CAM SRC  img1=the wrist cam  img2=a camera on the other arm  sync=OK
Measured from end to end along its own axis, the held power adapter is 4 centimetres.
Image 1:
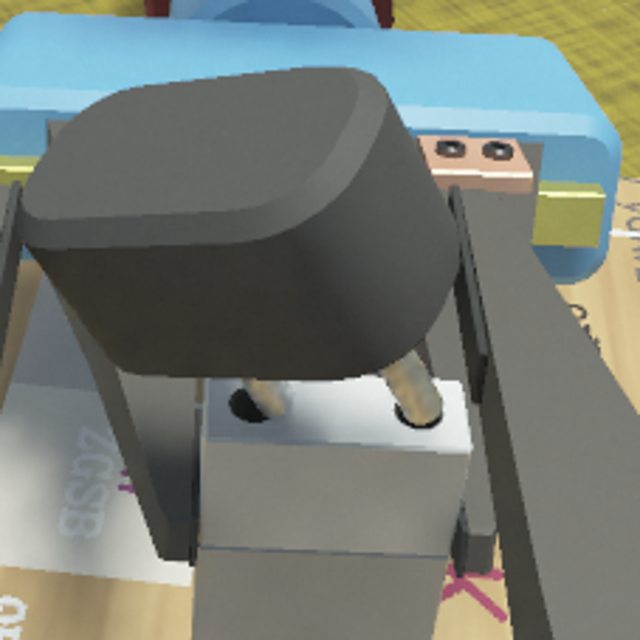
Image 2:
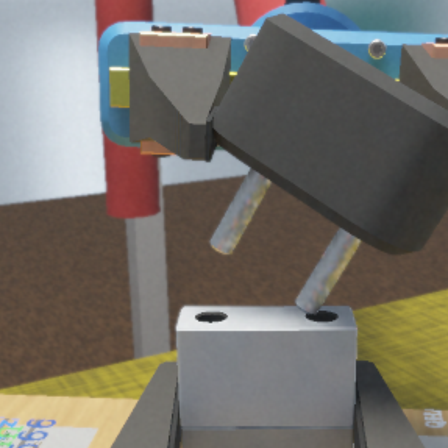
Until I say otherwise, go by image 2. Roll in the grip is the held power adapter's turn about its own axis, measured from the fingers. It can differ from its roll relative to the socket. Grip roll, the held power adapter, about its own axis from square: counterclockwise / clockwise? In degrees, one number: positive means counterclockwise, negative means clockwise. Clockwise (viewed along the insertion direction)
-26
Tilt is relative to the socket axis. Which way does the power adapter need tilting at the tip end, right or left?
Right
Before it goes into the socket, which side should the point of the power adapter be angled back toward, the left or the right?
It should be angled back toward the right.
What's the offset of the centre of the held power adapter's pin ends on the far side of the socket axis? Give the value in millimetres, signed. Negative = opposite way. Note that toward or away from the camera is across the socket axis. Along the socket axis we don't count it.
+4.9
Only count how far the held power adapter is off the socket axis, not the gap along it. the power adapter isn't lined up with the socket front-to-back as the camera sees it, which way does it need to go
forward, toward the camera
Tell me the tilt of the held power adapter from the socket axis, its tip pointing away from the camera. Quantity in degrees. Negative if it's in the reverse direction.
+1
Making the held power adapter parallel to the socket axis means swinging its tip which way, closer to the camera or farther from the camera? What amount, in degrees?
closer, 1°
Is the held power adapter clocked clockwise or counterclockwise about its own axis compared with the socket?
clockwise
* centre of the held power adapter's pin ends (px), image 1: [350, 407]
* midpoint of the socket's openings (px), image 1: [336, 407]
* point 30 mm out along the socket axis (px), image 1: [362, 203]
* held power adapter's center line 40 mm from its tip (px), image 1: [182, 143]
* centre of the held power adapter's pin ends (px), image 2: [261, 278]
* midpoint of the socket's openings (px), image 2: [266, 316]
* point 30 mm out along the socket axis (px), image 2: [265, 140]
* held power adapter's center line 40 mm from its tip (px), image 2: [382, 72]
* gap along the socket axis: 5.2 mm
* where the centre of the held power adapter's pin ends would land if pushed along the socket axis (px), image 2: [261, 307]
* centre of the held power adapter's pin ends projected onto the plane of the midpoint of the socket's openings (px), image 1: [346, 440]
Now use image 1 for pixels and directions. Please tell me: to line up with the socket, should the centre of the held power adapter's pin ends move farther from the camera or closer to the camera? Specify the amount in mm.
farther, 4.7 mm
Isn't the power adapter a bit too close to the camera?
Yes
